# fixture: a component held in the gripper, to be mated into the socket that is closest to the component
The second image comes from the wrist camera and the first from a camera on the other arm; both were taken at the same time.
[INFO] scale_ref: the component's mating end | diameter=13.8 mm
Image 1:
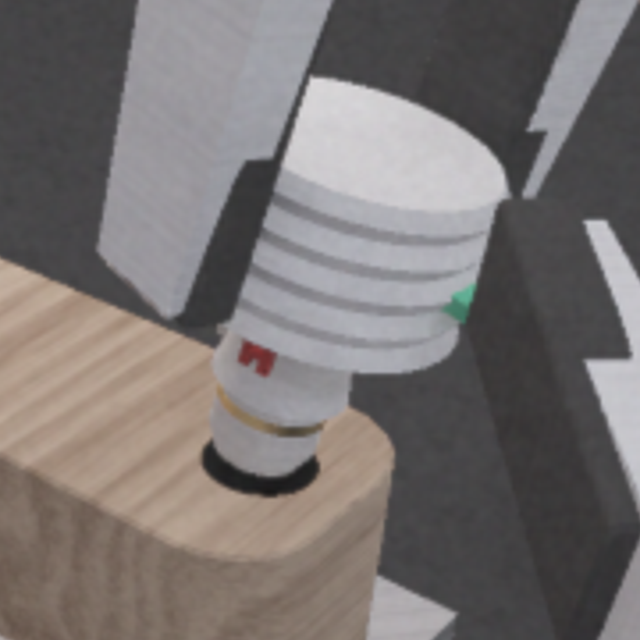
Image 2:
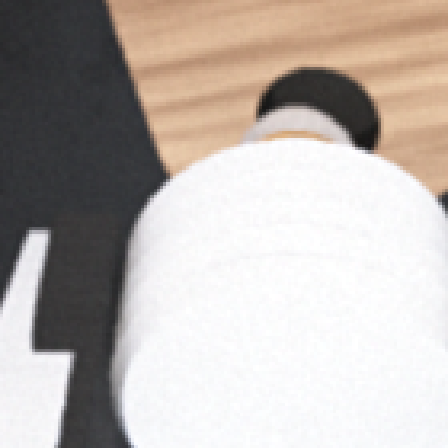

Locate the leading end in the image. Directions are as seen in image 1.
(255, 449)

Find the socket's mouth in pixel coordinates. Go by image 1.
(259, 461)

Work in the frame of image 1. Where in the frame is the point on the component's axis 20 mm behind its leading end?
(302, 315)

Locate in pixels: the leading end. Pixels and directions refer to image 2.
(296, 145)

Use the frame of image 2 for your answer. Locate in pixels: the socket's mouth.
(317, 123)

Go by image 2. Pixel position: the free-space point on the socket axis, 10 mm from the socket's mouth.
(304, 164)

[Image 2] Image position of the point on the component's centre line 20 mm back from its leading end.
(294, 253)

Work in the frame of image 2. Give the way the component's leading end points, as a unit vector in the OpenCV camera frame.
[0.00, -0.68, 0.74]

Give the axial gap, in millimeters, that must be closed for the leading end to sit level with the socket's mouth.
3 mm

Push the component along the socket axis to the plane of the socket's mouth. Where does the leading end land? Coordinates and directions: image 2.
(300, 131)

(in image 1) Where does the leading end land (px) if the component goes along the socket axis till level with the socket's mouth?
(253, 471)

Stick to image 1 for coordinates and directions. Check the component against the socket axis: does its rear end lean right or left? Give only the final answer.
Right

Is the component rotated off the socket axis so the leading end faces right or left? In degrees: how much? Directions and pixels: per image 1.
11° left

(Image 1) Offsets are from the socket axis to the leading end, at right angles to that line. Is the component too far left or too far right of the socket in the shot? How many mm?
Left, 1 mm

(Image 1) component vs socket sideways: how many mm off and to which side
1 mm, left

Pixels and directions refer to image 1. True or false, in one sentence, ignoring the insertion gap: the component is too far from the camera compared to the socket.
False, it is not too far from the camera.
